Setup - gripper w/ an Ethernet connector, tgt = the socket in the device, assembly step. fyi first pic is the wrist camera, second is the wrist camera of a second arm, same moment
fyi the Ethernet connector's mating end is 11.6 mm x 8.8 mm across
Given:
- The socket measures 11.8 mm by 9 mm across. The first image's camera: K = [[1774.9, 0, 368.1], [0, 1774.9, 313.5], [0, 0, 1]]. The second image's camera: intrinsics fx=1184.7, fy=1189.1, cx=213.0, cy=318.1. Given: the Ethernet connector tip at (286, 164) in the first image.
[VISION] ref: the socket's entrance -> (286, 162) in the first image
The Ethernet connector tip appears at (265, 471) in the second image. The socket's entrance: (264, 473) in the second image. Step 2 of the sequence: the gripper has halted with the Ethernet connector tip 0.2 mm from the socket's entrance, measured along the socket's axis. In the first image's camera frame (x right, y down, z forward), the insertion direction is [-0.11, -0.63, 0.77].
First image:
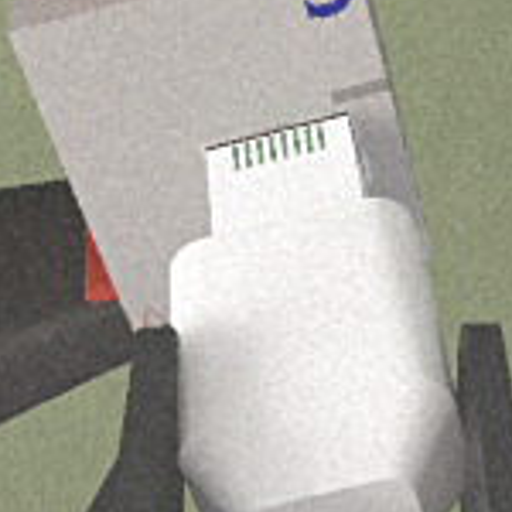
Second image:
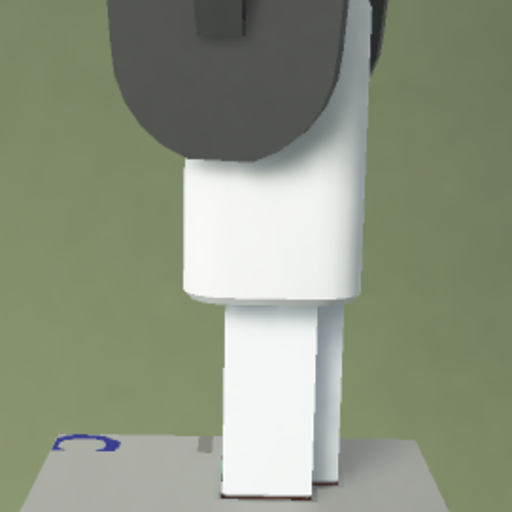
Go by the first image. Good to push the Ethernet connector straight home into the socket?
Yes. It's lined up and straight, so guide it straight in.
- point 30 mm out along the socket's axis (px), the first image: (320, 411)
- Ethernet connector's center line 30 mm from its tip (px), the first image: (320, 414)
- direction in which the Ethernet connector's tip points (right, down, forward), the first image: [-0.11, -0.64, 0.76]
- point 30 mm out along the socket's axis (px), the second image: (272, 85)
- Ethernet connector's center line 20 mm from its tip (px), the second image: (271, 218)
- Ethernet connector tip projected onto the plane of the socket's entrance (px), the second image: (265, 473)
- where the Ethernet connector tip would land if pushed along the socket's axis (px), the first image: (286, 163)
